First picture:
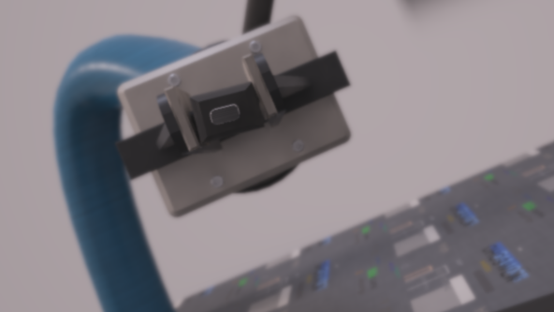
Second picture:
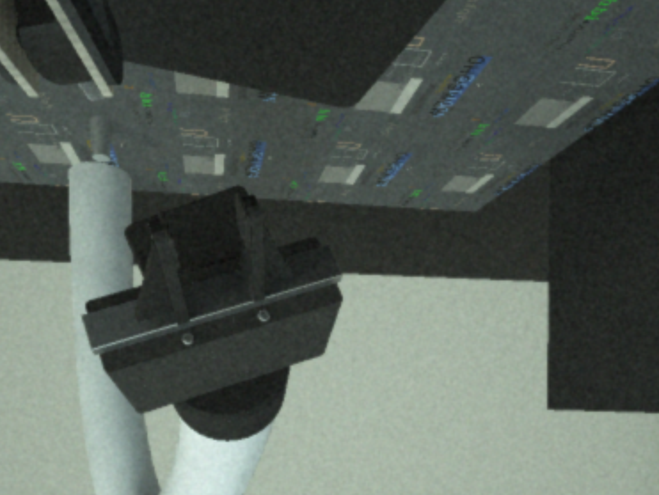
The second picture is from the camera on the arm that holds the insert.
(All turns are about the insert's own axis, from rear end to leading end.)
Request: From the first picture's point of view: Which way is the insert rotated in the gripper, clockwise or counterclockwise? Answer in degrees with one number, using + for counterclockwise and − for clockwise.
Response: -9

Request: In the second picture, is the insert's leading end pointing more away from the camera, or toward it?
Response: away
